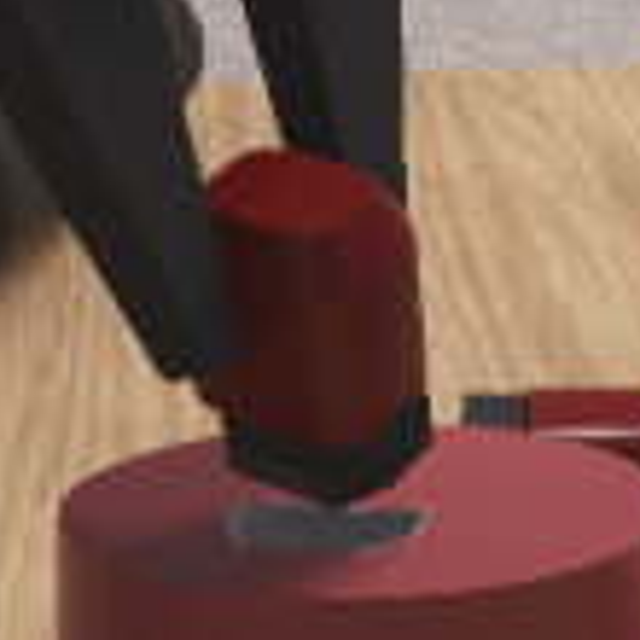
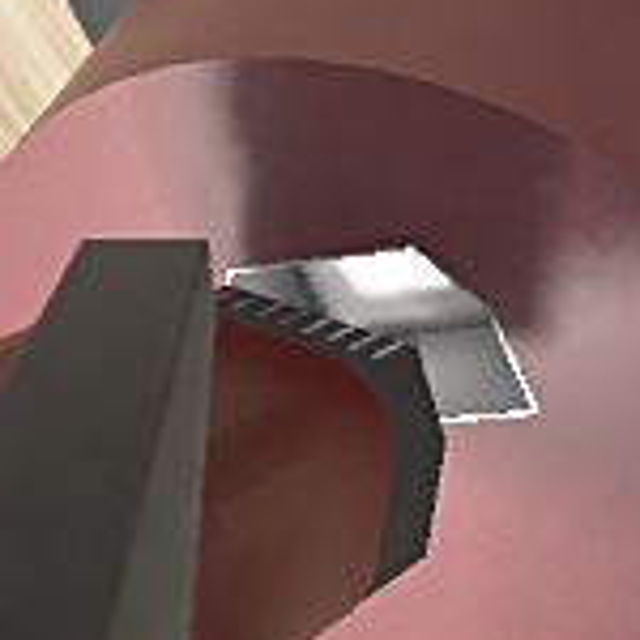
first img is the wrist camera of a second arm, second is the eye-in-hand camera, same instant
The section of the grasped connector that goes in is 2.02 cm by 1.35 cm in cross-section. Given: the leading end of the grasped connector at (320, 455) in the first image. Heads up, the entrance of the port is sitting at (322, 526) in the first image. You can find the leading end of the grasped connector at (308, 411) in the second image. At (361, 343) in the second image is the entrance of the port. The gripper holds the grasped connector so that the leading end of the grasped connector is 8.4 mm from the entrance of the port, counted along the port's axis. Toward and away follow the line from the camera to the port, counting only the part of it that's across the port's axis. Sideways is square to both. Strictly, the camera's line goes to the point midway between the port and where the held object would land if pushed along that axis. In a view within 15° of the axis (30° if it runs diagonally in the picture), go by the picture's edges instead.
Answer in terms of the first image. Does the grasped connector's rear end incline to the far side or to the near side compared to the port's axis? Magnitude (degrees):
Near side, 25°
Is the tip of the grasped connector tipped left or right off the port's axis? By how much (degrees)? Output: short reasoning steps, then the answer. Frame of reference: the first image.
Tip at (320, 455)
30 mm back along its center line: (292, 229)
If it were straight, that would be at (325, 183)
The difference has a component of 31.1 px left
At about 9.78 px/mm, that's 31.1 / 9.78 = 3.2 mm
Its rear end leans asin(3.2 / 30) = 6° that way, so its tip points right
So: Right, 6°
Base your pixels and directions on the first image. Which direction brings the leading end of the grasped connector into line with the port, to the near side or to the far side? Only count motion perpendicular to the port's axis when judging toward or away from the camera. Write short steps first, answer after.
The first image: tip at (320, 455), port at (322, 526)
The second image: tip at (308, 411), port at (361, 343)
Let g be the gap along the axis, d the offset away from the first image's camera, and s the offset to the right in the first image
s ≈ -0.3 mm
In the first image it looks 7.7 mm out along the axis: 0.95 g + 0.3 d = 7.7
In the second image it looks -0.9 mm across the axis (right is positive): 0.86 d - 0.51 s = -0.9
Solving: g = 8.5 mm, d = -1.2 mm
So: Far side
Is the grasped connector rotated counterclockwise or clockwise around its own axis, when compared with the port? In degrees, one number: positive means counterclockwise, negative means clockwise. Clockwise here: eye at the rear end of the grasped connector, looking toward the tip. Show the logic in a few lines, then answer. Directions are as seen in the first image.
Across its tip, its midline runs from (245, 428) to (398, 481)
Matched to the port, that would run from (228, 452) to (413, 457)
So it's rolled about 23° clockwise
So: -23
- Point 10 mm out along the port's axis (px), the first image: (324, 437)
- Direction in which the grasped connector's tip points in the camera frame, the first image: [-0.02, 0.85, 0.52]
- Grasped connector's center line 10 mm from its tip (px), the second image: (226, 455)
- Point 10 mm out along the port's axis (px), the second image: (306, 441)
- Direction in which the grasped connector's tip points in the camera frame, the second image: [0.48, -0.27, 0.84]
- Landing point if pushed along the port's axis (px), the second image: (354, 329)
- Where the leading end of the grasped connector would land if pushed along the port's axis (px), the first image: (319, 529)
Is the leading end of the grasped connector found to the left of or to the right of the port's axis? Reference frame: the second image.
Left
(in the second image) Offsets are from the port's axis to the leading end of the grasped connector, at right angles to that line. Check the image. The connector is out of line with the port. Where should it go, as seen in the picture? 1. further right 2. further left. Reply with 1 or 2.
1
